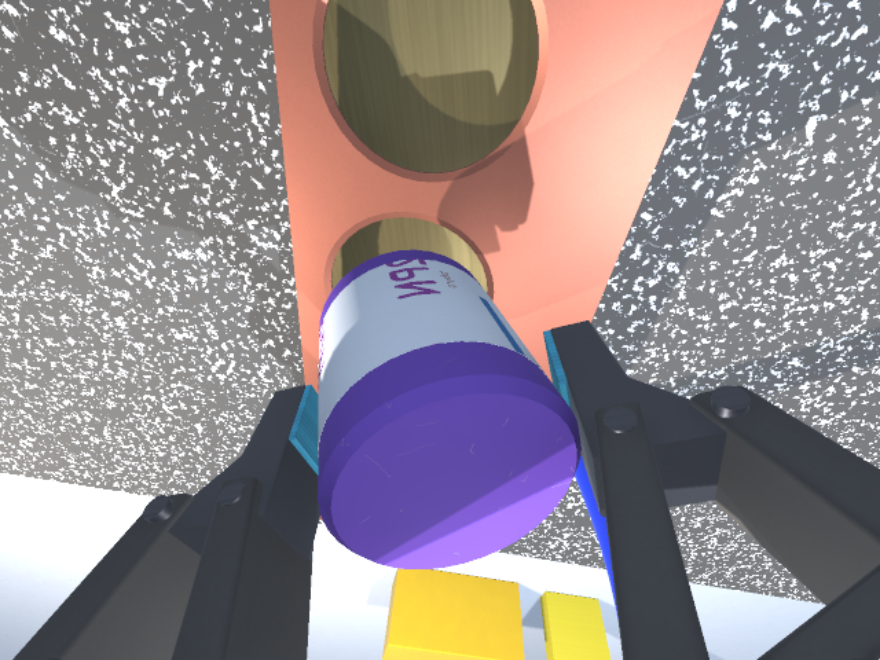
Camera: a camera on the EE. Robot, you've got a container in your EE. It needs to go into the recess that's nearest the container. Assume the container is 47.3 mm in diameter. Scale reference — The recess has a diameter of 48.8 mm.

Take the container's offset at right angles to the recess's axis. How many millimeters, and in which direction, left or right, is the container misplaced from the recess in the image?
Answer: 1.5 mm, right

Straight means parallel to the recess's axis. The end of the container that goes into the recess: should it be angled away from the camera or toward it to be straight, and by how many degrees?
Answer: Toward the camera, 9°

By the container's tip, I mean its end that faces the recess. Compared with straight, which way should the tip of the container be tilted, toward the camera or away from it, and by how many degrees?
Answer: Toward the camera, 9°

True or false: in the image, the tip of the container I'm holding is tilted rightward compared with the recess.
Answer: False
